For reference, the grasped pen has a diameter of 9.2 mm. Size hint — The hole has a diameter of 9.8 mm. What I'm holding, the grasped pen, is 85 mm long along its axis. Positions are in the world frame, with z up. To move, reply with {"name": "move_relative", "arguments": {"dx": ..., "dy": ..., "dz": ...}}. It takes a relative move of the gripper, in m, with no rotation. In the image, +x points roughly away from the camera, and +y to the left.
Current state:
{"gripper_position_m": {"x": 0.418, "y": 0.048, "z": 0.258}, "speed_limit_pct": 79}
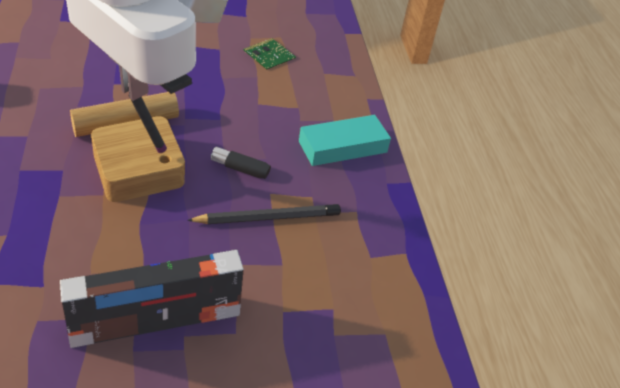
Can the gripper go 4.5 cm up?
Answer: {"name": "move_relative", "arguments": {"dx": 0.000, "dy": 0.000, "dz": 0.045}}
